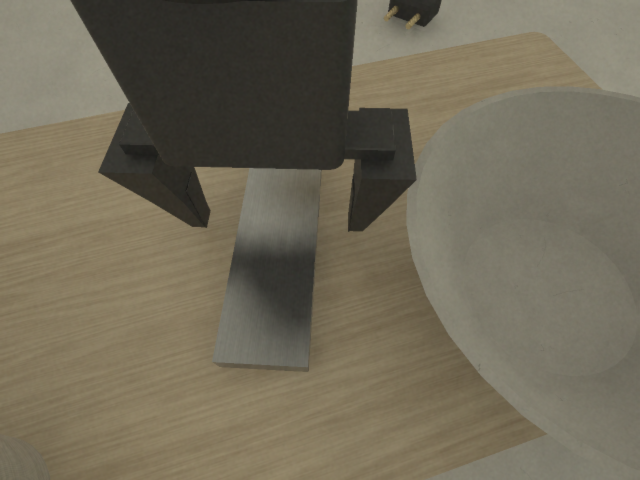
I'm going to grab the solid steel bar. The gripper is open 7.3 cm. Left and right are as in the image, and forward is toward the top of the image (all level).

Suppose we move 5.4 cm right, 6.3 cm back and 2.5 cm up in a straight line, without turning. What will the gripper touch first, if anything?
The bowl
